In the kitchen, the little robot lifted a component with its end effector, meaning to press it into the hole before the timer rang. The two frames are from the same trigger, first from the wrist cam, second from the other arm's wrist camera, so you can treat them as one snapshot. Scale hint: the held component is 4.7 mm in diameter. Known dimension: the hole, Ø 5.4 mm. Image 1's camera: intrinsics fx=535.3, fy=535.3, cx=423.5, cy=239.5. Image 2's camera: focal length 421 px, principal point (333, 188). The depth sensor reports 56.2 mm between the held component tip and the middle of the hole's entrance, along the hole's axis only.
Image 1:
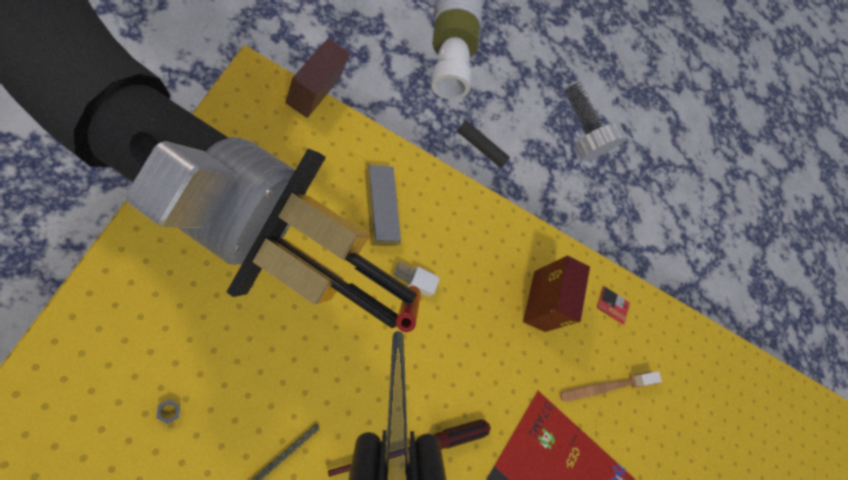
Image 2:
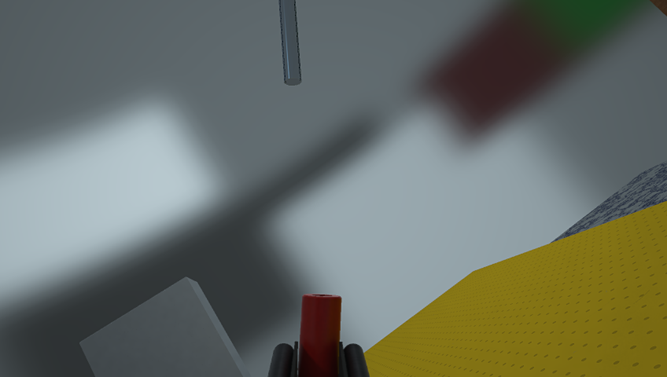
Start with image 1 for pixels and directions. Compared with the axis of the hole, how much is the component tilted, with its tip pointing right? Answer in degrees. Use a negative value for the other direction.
-3
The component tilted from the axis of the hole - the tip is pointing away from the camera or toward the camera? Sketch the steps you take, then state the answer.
If it were straight, the component would be seen about 20° from end-on
It's seen about 13° from end-on
Its rear end leans 20 - 13 = 7° toward the camera, so its tip points away from the camera
So: away
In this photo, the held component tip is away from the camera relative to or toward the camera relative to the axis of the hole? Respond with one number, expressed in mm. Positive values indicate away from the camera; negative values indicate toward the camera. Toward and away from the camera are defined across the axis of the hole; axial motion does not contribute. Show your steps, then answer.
Image 1: tip at (398, 336), hole at (406, 322)
Image 2: tip at (292, 81), hole at (322, 295)
Let g be the gap along the axis, d the offset away from image 1's camera, and s the offset to the right in image 1
s ≈ -2.1 mm
In image 1 it looks 6.0 mm out along the axis: 0.31 g + 0.95 d + 0.01 s = 6.0
In image 2 it looks 55.7 mm out along the axis: 1.0 g + 0.02 d + 0.06 s = 55.7
Solving: g = 56.1 mm, d = -12.0 mm
So: -12.0
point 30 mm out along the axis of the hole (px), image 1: (401, 343)
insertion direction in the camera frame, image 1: [0.04, -0.16, 0.99]
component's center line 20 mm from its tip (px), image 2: (288, 15)
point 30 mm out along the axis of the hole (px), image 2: (327, 182)
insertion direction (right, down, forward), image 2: [-0.05, 0.98, -0.18]
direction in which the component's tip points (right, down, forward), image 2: [0.08, 0.98, -0.19]
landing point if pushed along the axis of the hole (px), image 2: (278, 294)
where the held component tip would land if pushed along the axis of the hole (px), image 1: (407, 299)
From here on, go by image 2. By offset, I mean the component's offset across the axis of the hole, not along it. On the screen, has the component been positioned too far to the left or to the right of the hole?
It has been positioned too far to the left.
